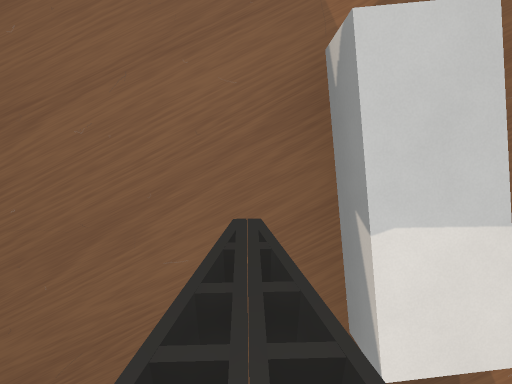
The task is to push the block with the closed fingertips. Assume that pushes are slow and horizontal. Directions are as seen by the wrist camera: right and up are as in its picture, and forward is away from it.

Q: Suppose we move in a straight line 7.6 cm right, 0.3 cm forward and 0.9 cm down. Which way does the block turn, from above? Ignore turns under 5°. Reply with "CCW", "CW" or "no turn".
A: CCW

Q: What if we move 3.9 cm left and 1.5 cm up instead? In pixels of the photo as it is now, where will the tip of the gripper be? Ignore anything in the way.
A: [133, 195]

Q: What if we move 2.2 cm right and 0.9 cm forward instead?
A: [307, 234]
